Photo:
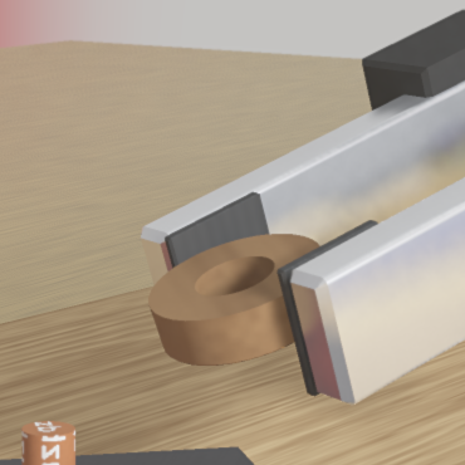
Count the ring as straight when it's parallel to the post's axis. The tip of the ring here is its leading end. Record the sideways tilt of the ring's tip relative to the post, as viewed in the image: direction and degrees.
Right, 18°

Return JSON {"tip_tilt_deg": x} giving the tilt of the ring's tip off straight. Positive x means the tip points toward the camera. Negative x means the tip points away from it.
{"tip_tilt_deg": -12}

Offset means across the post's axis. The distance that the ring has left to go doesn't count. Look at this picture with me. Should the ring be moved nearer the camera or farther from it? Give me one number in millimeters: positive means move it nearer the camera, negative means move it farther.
+21.9 mm

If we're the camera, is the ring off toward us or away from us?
away from us

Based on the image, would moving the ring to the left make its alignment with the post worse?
No
